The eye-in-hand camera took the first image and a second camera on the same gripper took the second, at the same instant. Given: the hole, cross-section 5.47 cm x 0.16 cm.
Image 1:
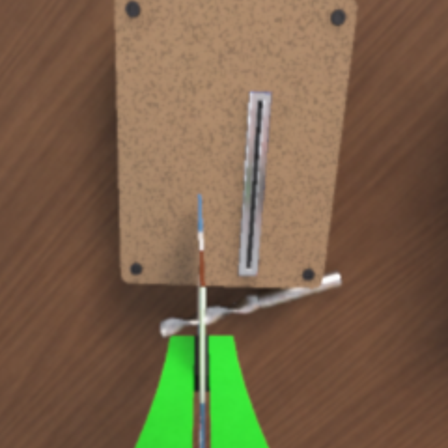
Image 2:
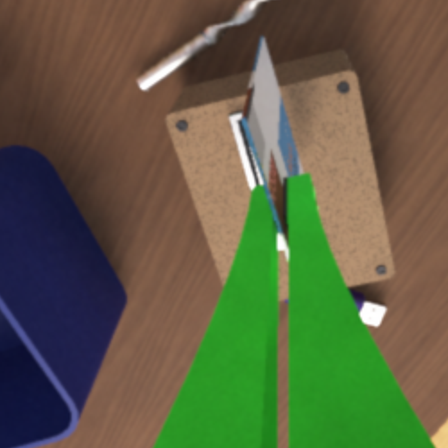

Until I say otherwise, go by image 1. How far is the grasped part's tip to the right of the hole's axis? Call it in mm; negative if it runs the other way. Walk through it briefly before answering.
Tip at [199, 273], hole at [254, 190]
Gap along the axis ≈ 3.0 mm
Pushed straight in, it lands at [199, 270]
Its miss has a component of 53.2 px to the left
Scale that way ≈ 2.95 px/mm
Offset = 53.2 / 2.95 = 18.0 mm
=> -18.0
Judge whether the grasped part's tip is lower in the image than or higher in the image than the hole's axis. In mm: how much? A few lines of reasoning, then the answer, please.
Tip at [199, 273], hole at [254, 190]
Gap along the axis ≈ 3.0 mm
Pushed straight in, it lands at [199, 270]
Its miss has a component of 79.9 px toward the bottom of the picture
Scale that way ≈ 2.89 px/mm
Offset = 79.9 / 2.89 = 27.6 mm
=> 27.6 mm lower
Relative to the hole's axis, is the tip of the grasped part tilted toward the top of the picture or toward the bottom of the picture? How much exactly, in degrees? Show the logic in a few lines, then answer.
Tip at [199, 273]
50 mm back along its center line: [201, 333]
If it were straight, that would be at [199, 333]
The difference has a component of 0.2 px toward the bottom of the picture
At about 3.41 px/mm, that's 0.2 / 3.41 = 0.1 mm
Its rear end leans asin(0.1 / 50) = 0° that way
=> 0°
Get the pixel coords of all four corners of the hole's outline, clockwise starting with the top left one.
[257, 103], [263, 103], [251, 267], [246, 267]
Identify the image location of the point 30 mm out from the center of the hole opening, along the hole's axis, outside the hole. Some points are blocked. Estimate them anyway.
[263, 210]
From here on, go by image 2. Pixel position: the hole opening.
[258, 186]
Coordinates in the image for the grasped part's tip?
[283, 110]
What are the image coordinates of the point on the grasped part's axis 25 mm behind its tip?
[283, 134]
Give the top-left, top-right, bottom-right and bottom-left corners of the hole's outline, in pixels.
[237, 122], [241, 121], [277, 243], [273, 244]
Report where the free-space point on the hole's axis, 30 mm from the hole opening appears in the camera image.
[254, 224]
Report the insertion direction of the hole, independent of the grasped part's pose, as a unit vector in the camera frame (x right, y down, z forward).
[0.00, -0.41, 0.91]
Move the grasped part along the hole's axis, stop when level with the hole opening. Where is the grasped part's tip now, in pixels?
[283, 107]
